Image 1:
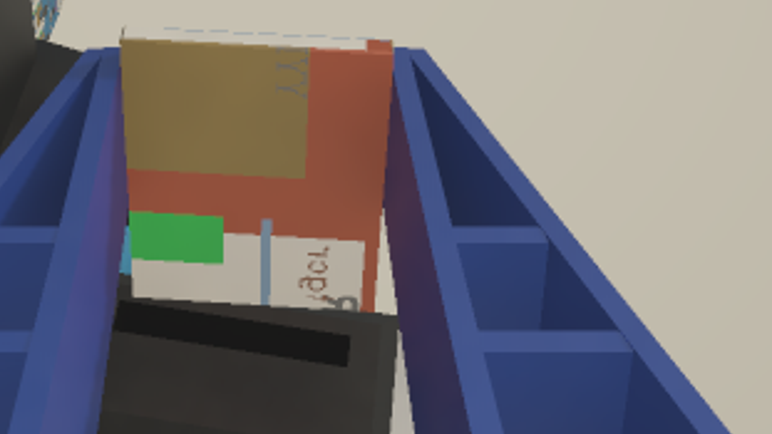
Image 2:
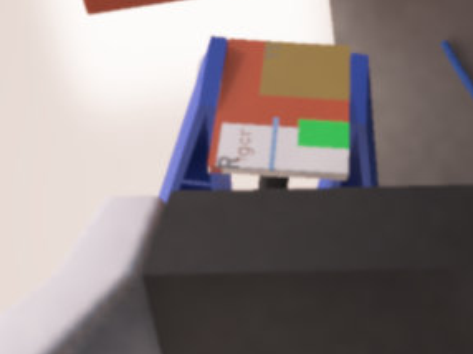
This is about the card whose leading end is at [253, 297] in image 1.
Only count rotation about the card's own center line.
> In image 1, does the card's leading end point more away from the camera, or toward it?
away
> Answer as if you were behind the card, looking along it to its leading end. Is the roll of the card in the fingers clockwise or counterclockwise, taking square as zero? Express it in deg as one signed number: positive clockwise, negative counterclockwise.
4
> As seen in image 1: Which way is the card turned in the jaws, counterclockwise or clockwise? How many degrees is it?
clockwise, 4°
